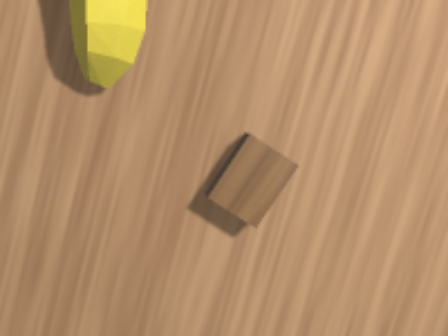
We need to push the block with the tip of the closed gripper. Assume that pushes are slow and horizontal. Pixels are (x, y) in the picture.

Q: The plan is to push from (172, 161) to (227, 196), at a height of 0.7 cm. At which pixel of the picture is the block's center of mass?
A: (250, 179)

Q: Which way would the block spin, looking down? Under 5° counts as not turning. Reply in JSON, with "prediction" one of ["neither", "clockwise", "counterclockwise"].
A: {"prediction": "counterclockwise"}
